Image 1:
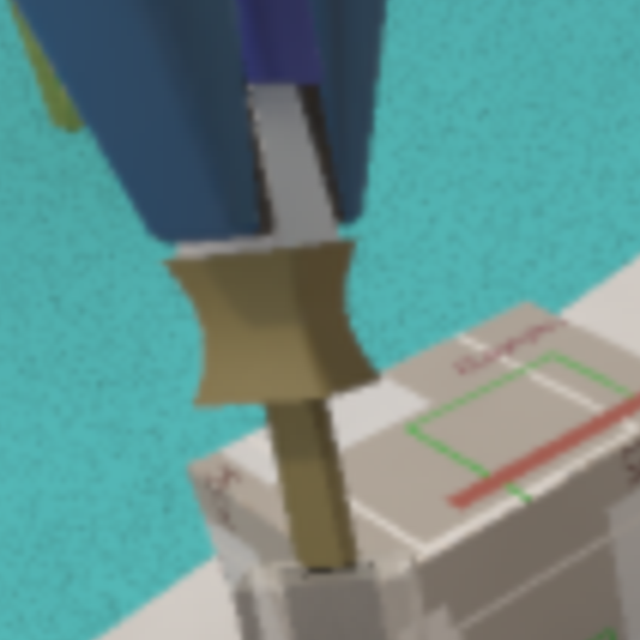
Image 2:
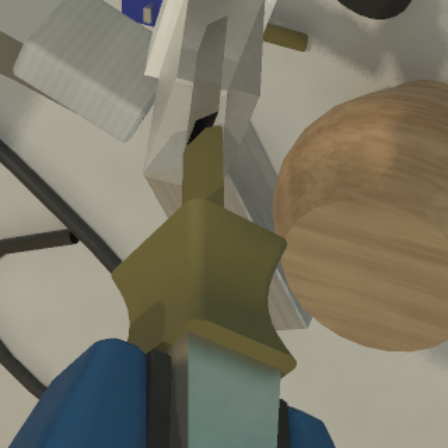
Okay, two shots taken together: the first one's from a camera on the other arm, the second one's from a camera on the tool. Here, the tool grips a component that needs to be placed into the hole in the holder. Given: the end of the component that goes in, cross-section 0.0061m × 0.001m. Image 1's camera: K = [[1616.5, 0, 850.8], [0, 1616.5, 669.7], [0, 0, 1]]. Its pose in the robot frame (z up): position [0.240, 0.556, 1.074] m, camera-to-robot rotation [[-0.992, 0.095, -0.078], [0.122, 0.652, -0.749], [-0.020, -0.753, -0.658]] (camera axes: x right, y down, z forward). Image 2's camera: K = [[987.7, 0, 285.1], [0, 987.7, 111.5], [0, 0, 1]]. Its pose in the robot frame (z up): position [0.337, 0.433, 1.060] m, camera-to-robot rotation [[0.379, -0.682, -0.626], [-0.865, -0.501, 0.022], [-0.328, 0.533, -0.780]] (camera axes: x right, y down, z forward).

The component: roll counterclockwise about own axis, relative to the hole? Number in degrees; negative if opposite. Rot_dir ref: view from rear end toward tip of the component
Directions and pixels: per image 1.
-21
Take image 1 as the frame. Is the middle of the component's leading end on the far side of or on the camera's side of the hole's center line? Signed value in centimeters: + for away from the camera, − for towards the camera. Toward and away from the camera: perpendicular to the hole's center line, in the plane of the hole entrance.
0.0
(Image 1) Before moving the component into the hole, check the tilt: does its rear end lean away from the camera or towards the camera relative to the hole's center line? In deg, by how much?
away, 4°
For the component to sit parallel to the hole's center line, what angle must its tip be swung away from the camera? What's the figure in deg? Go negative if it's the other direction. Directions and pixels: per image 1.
+4
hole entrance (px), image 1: [326, 570]
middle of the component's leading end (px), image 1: [325, 566]
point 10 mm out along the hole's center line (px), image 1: [305, 455]
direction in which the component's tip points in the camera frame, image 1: [0.10, 0.95, 0.30]
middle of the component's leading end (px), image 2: [198, 139]
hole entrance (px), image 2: [198, 137]
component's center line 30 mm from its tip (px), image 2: [197, 422]
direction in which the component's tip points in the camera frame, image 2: [-0.06, -0.67, 0.74]
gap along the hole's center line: 0.0 cm
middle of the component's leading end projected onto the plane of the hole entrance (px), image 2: [199, 137]
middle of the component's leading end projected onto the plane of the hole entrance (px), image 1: [326, 569]
